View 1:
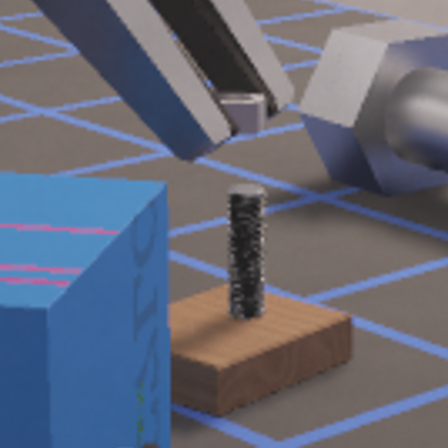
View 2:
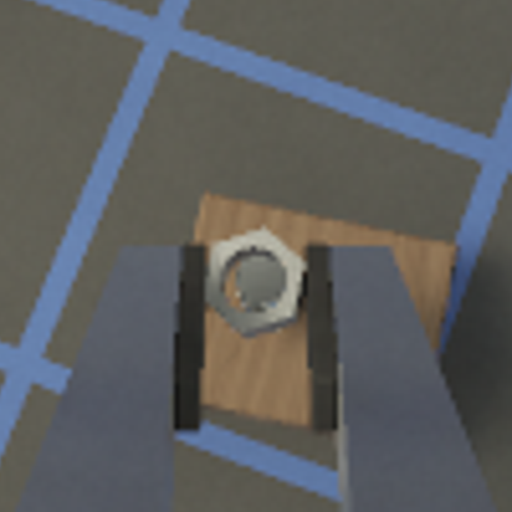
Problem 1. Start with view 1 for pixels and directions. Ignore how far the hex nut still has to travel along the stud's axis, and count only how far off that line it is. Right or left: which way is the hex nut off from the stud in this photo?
It's off to the left.
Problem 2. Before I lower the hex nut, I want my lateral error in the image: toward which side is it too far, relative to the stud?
The left.
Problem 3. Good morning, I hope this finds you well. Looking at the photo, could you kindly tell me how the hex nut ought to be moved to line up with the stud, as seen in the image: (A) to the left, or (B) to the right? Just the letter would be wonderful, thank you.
B
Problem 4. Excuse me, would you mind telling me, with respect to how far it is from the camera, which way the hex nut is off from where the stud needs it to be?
Too far from the camera
